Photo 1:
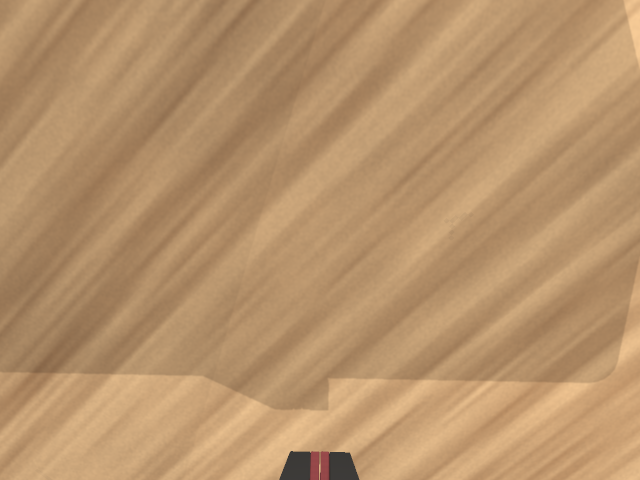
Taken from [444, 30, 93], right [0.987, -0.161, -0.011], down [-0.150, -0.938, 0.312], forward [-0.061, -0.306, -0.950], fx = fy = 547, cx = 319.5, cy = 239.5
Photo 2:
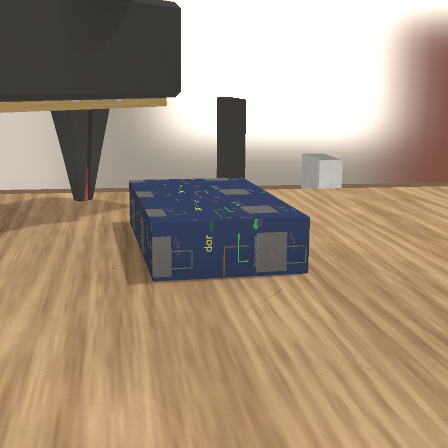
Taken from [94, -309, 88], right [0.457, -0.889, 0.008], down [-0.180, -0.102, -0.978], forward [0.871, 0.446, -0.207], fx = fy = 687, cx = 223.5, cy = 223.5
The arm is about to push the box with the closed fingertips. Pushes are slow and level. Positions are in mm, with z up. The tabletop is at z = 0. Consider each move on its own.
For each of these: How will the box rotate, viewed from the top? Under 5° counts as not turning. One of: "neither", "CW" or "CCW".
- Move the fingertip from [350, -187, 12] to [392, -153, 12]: neither
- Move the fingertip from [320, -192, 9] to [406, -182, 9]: CCW
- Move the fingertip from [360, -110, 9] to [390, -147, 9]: CCW
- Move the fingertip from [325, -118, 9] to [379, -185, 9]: CCW
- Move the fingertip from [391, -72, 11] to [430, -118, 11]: CW
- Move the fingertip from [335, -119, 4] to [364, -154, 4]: CCW
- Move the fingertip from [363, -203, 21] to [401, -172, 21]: CCW
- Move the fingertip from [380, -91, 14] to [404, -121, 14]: neither
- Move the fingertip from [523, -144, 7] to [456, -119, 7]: CCW
